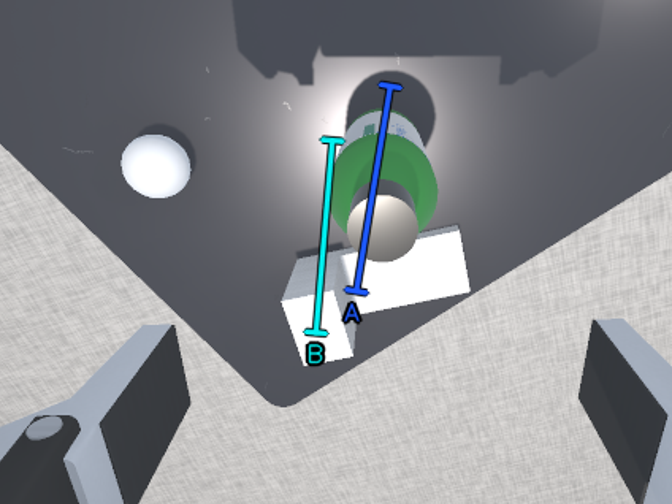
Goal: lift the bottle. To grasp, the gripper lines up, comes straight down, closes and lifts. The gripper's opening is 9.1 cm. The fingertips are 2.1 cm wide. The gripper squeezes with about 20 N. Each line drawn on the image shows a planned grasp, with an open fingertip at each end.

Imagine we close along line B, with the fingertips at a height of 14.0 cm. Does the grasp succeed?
No
